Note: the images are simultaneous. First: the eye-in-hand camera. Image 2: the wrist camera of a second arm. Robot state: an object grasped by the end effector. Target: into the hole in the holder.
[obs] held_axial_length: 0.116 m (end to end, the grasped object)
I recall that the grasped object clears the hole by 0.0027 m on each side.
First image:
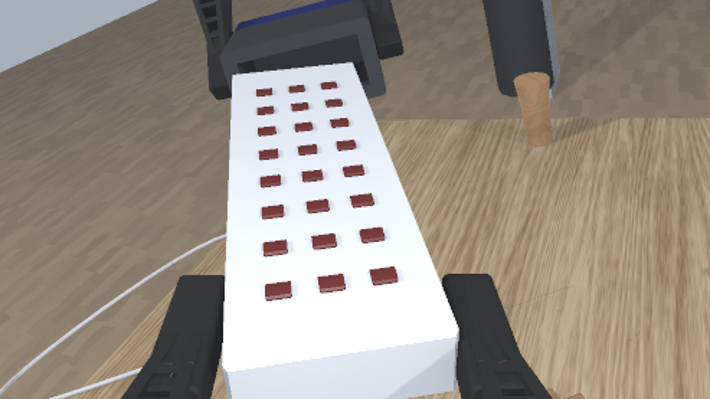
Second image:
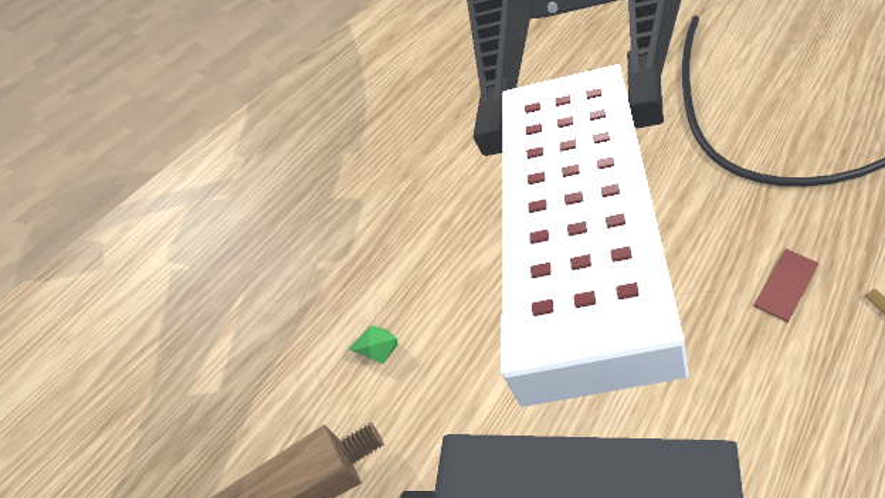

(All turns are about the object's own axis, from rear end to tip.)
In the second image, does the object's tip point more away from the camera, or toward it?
toward
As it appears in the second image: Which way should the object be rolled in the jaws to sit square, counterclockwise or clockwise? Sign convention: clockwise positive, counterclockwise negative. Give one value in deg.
-3
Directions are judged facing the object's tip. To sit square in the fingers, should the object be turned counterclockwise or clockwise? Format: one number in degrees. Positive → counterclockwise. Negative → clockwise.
3
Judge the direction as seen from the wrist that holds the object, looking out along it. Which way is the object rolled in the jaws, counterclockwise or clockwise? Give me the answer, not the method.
counterclockwise
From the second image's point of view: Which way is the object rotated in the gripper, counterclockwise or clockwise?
clockwise
